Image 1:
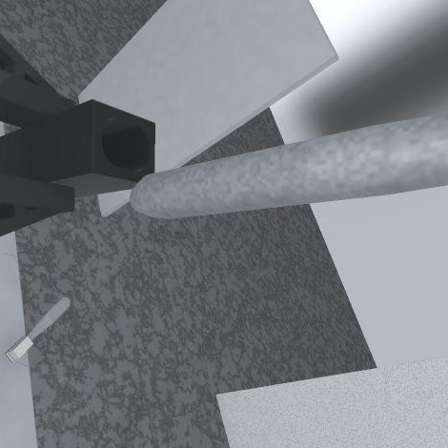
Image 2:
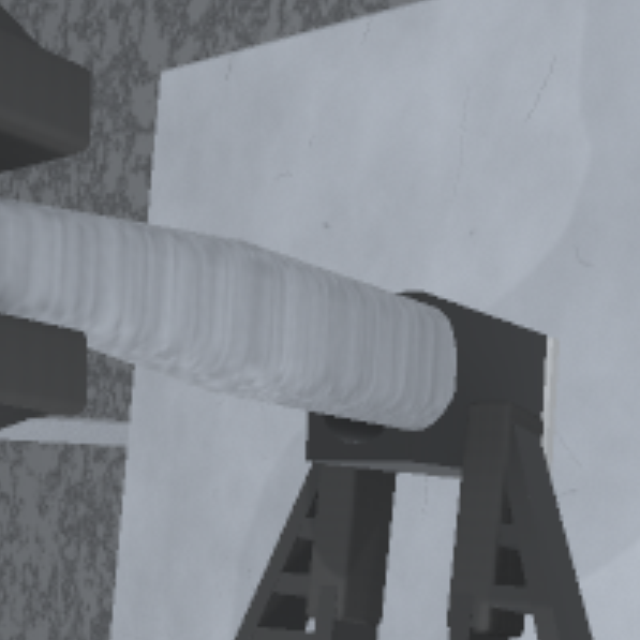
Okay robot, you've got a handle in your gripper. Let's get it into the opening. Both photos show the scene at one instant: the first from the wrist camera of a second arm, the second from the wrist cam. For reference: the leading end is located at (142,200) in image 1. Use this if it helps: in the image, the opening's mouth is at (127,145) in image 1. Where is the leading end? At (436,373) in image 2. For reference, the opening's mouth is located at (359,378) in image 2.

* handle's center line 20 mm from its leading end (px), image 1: (250,182)
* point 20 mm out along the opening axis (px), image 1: (225,119)
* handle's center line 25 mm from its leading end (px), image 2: (301,337)
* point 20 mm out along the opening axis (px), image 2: (259,356)
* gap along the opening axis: 4 mm
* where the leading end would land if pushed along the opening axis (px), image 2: (452,377)
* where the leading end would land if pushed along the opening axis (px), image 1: (126,202)
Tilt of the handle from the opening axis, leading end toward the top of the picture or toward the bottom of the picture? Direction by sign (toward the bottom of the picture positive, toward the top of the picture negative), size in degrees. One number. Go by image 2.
0
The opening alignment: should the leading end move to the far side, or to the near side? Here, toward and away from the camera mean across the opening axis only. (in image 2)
far side
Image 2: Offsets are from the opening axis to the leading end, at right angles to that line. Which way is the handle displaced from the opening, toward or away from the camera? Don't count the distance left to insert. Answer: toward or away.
toward
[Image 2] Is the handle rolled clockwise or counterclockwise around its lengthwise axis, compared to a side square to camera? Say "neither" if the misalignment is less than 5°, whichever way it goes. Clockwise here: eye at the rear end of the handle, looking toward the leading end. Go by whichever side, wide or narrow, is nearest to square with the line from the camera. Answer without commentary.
counterclockwise
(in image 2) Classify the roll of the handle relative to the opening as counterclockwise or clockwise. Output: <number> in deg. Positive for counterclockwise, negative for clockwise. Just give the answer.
0
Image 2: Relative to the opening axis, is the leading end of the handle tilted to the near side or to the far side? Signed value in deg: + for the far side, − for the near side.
-2
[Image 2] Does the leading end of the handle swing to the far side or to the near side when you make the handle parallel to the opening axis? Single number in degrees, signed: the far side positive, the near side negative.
2
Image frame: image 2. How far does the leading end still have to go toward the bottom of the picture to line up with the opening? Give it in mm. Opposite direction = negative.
2
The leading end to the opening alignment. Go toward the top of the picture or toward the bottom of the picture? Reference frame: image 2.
down
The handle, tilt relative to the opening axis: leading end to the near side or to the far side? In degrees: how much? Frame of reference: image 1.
1° to the near side
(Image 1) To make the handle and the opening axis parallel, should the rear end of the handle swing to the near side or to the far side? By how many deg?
1° to the near side
